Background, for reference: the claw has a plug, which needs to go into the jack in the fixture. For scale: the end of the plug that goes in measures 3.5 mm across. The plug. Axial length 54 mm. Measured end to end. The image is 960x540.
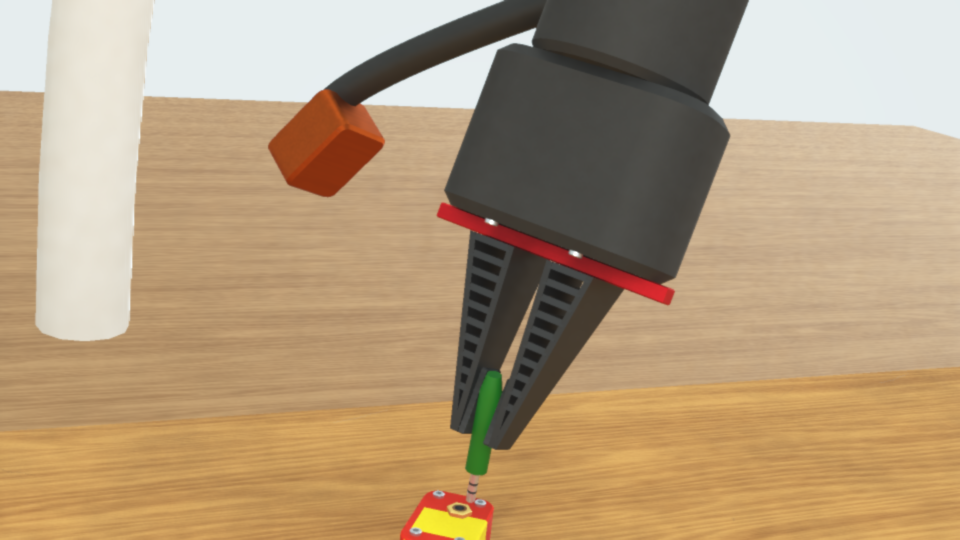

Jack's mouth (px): (459, 508)
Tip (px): (470, 500)
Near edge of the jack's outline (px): (459, 510)
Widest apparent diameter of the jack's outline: 10 px
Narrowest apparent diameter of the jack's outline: 5 px
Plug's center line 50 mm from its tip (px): (492, 384)
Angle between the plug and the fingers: 23 degrees
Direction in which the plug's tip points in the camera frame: [-0.16, 0.91, 0.39]
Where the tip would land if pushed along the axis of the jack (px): (469, 504)
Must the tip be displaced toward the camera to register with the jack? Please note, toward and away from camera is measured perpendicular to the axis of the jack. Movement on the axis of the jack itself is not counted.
Yes
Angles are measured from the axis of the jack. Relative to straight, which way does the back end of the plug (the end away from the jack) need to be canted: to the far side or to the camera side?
Far side
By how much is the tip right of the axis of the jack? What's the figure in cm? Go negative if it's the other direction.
+0.36
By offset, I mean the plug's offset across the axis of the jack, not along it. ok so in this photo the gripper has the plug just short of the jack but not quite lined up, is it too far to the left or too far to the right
too far to the right
